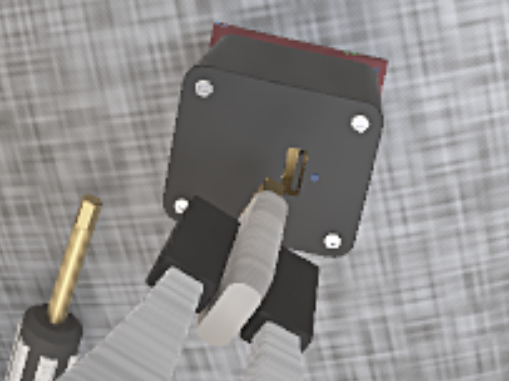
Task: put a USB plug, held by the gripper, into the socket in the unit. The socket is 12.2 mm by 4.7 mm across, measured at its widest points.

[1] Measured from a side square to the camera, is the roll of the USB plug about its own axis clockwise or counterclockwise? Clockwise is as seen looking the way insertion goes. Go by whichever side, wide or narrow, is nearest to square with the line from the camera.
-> clockwise

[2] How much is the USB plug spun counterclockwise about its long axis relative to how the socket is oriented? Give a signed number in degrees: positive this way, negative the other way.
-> -21

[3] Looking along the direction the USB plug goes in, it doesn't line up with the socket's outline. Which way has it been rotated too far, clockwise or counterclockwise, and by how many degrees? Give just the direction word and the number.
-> clockwise 21

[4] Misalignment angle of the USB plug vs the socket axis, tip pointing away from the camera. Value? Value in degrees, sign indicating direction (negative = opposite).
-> -2

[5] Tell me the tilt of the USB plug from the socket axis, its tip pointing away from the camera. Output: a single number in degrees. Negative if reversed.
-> -2

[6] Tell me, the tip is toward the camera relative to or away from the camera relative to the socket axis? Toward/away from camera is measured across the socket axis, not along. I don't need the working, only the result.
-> away

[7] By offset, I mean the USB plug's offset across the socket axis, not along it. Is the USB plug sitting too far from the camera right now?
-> Yes
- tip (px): (262, 200)
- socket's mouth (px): (293, 172)
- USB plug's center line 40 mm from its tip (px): (233, 297)
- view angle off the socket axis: 22 deg
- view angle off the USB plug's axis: 27 deg
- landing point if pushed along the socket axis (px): (269, 177)
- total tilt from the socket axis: 2 deg
